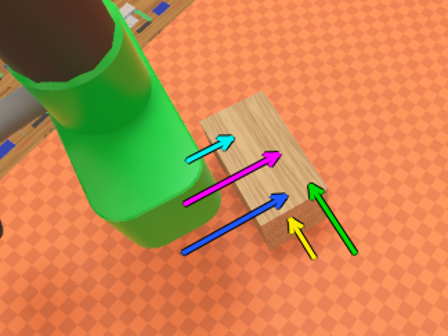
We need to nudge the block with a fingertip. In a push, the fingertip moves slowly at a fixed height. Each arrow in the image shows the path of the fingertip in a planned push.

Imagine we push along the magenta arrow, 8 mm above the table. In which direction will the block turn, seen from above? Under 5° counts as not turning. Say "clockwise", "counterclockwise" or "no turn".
clockwise
